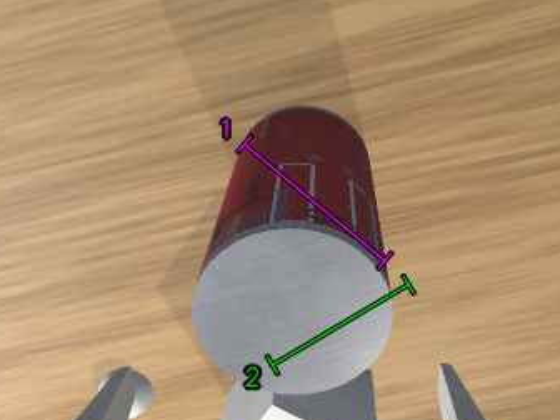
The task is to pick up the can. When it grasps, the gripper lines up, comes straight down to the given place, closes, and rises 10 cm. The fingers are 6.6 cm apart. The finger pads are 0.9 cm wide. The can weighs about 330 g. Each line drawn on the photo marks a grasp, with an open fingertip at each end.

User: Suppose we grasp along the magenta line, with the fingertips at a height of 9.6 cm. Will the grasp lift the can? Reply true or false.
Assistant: false
